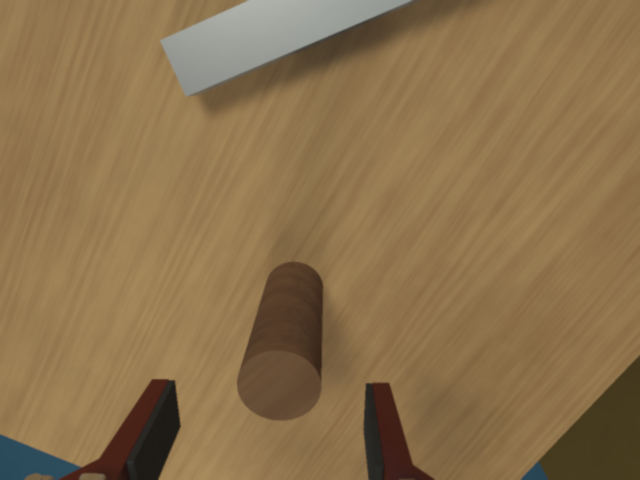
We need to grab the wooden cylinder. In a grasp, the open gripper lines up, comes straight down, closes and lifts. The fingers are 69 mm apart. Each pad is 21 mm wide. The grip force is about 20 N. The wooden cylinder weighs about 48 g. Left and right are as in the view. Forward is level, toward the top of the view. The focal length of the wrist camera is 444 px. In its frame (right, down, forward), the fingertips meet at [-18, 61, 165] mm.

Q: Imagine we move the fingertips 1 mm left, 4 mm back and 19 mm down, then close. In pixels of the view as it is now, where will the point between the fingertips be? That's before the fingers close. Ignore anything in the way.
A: [275, 381]

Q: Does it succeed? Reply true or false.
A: true

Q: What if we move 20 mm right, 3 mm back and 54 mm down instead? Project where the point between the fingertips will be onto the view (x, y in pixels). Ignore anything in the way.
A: [325, 333]

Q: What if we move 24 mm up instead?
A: [262, 457]

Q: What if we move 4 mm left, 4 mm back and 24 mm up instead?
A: [249, 465]
